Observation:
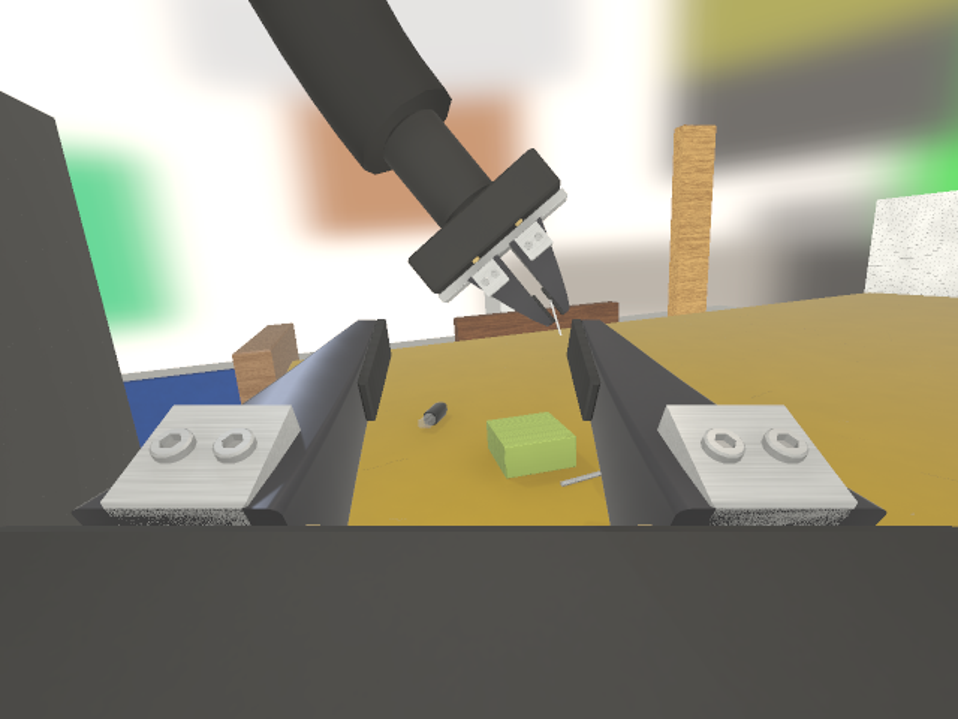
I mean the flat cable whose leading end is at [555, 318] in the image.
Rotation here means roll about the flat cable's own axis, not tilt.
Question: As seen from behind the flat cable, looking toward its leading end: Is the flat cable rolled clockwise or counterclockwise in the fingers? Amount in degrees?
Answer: Counterclockwise, 22°

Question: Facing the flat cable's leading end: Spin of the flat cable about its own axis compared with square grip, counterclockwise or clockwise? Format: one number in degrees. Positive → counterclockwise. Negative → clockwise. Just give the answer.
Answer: -22
